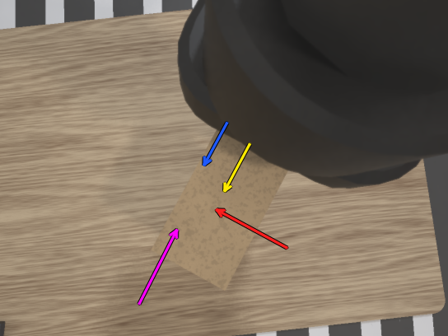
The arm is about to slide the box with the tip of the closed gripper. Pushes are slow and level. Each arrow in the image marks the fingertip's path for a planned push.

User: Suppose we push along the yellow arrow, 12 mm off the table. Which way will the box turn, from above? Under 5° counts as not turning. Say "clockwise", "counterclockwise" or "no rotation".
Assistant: no rotation
